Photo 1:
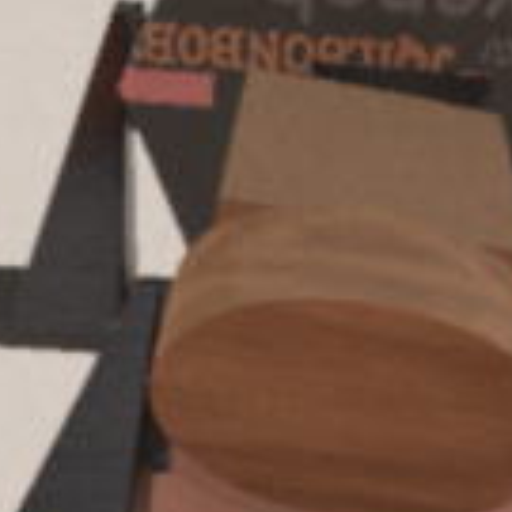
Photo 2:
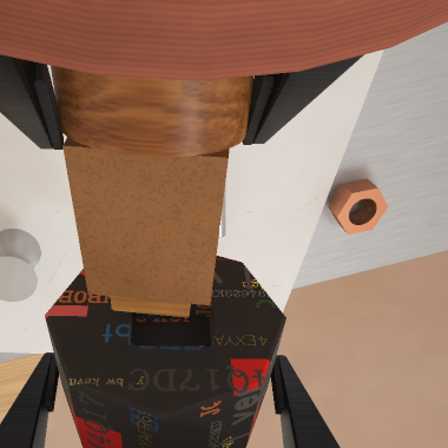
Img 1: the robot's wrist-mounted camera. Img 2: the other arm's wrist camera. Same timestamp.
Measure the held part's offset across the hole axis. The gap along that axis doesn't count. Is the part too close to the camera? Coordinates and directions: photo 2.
No.

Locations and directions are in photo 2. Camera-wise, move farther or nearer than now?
Nearer

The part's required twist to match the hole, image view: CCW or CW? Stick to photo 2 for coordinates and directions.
CCW

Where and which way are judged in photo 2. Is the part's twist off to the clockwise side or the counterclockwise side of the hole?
clockwise

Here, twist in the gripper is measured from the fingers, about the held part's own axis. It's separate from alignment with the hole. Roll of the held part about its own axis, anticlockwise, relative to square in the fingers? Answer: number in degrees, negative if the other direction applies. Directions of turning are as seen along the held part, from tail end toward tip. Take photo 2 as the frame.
-11

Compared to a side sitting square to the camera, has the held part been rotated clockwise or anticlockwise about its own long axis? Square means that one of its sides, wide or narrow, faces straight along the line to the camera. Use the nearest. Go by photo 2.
clockwise
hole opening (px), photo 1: [394, 132]
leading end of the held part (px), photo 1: [359, 139]
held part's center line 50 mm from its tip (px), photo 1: [359, 359]
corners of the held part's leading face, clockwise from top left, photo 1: [293, 74], [446, 103], [423, 202], [274, 174]
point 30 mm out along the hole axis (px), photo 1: [400, 242]
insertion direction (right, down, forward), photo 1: [0.00, -0.46, 0.89]
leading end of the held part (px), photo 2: [154, 296]
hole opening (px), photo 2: [171, 321]
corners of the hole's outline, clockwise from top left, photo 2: [131, 300], [211, 300], [214, 345], [128, 344]
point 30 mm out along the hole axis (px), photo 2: [173, 221]
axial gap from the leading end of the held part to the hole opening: 7.2 mm
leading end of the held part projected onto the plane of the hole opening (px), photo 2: [154, 317]
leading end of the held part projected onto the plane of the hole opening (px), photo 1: [359, 116]
